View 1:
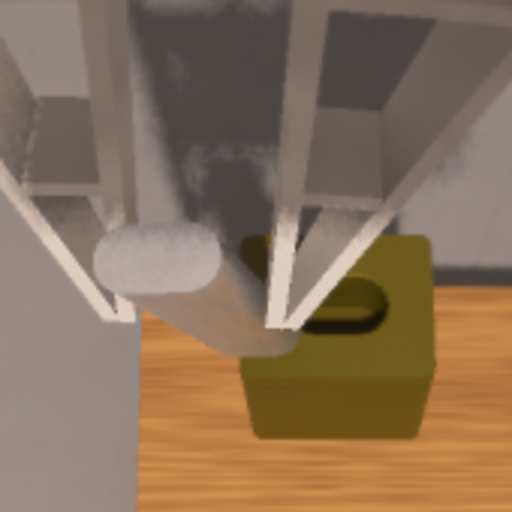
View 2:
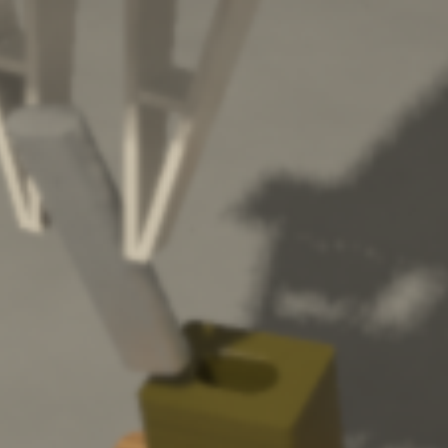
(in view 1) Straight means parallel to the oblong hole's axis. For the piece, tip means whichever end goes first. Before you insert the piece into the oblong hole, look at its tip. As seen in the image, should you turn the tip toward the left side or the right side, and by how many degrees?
The left side, 8 degrees

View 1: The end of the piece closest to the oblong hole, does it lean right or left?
It leans right.

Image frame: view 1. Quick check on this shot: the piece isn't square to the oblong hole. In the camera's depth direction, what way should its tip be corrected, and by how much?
Toward the camera, 12°

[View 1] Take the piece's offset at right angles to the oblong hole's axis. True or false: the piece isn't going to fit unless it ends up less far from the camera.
False

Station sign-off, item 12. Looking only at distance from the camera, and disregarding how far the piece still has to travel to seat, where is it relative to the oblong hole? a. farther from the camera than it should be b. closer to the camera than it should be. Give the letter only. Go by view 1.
b

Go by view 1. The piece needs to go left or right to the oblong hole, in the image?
Right
